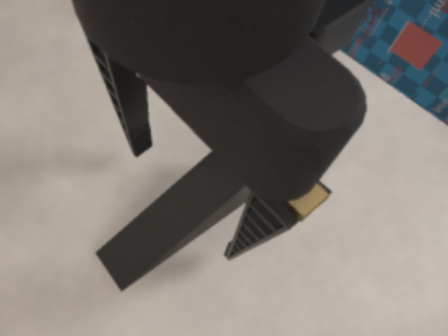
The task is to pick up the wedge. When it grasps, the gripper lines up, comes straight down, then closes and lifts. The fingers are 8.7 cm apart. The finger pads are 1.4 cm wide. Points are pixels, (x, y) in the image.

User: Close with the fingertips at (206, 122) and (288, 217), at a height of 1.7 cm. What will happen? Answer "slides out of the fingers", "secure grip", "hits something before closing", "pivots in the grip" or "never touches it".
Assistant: secure grip
